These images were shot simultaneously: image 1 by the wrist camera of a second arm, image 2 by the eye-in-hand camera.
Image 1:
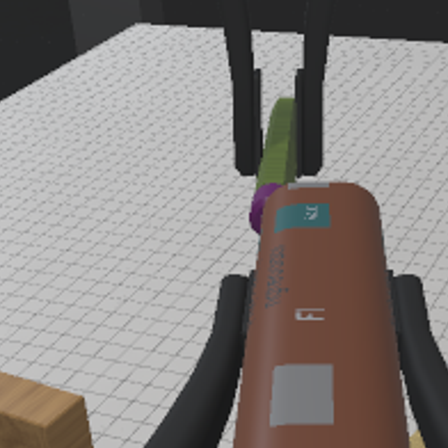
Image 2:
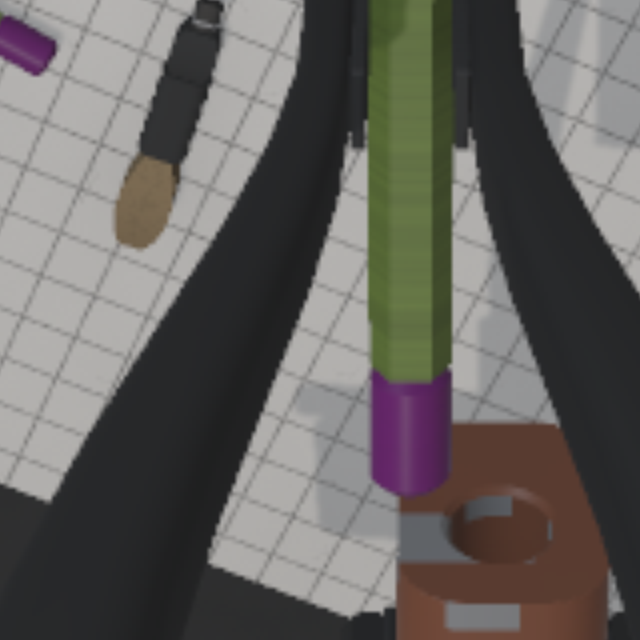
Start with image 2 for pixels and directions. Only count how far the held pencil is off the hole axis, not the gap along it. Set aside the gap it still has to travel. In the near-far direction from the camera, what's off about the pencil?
It's too near the camera.
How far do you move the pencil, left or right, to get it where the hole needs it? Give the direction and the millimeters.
8 mm right
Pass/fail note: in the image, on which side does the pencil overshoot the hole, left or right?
Left
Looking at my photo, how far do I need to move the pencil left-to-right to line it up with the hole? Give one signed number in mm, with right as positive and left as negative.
+8 mm
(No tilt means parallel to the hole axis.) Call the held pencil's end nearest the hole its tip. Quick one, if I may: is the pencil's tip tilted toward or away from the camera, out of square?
Toward
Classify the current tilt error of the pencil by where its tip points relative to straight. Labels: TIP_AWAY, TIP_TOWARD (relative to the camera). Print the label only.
TIP_TOWARD
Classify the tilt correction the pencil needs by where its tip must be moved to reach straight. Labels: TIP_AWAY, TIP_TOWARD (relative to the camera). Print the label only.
TIP_AWAY
